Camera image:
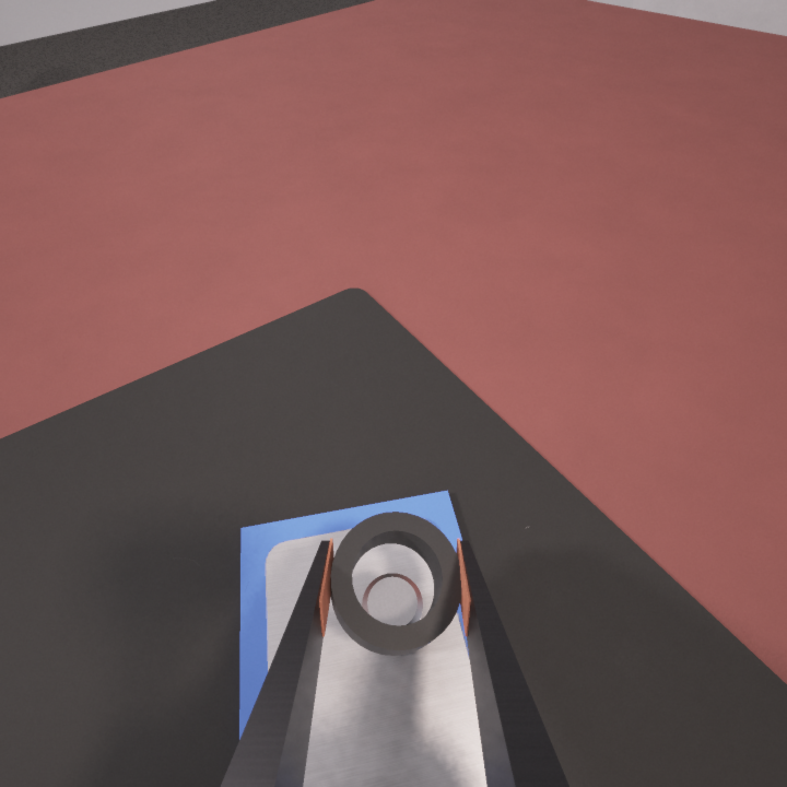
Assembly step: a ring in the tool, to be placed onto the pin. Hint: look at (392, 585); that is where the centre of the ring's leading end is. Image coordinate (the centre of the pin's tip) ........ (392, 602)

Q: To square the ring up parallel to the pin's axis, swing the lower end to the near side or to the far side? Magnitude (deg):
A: Near side, 5°

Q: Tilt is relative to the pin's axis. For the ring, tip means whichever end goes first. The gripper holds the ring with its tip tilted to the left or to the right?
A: The tip is tilted to the left.

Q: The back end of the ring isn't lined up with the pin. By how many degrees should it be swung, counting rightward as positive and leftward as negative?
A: -7°

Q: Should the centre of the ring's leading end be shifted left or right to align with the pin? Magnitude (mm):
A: Left, 0.1 mm

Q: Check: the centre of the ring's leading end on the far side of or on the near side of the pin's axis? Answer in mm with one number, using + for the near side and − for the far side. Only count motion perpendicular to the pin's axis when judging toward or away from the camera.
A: -4.5
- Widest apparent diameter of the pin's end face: 52 px
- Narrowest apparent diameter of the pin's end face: 50 px
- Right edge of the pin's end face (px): (417, 601)
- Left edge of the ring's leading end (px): (330, 585)
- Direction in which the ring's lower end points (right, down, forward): [-0.12, 0.56, 0.82]
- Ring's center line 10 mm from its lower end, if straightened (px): (392, 576)
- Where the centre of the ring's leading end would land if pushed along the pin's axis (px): (392, 588)
